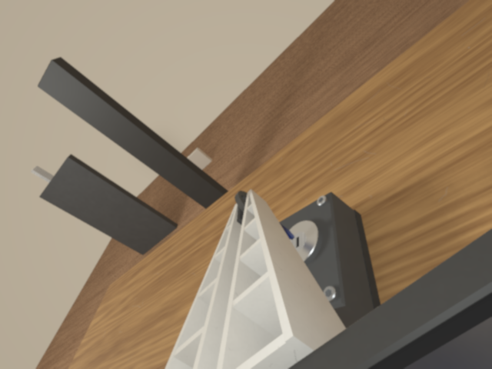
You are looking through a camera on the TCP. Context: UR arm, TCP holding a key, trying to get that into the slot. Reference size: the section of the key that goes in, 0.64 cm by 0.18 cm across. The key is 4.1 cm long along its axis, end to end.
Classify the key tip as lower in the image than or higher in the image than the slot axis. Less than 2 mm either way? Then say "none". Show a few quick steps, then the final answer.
Tip at (293, 237), slot at (297, 242)
Gap along the axis ≈ 4.1 mm
Pushed straight in, it lands at (298, 241)
Its miss has a component of 1.1 px up in the image
Scale that way ≈ 1.82 px/mm
Offset = 1.1 / 1.82 = 0.6 mm
So: none
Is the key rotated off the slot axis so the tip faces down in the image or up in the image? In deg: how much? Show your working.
Tip at (293, 237)
30 mm back along its center line: (252, 207)
If it were straight, that would be at (251, 209)
The difference has a component of 2.2 px up in the image
At about 1.97 px/mm, that's 2.2 / 1.97 = 1.1 mm
Its rear end leans asin(1.1 / 30) = 2° that way, so its tip points down in the image
So: Down, 2 deg
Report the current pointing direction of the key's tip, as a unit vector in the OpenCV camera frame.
[0.75, 0.58, 0.31]
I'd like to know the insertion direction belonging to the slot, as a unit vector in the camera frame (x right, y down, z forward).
[0.76, 0.54, 0.35]
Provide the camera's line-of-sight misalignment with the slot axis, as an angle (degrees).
54 deg
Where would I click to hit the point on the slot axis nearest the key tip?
(292, 238)
